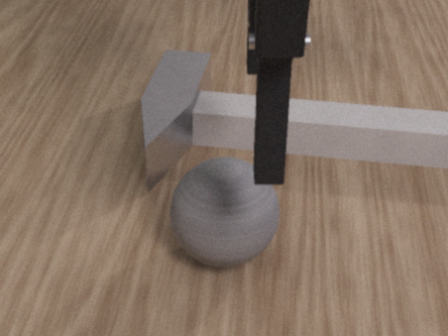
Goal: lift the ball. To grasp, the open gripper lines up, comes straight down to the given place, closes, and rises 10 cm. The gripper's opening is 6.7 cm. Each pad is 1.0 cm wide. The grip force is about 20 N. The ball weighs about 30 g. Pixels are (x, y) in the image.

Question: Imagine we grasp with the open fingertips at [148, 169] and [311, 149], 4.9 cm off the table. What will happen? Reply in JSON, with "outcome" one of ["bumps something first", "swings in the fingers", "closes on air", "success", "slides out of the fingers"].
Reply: {"outcome": "closes on air"}
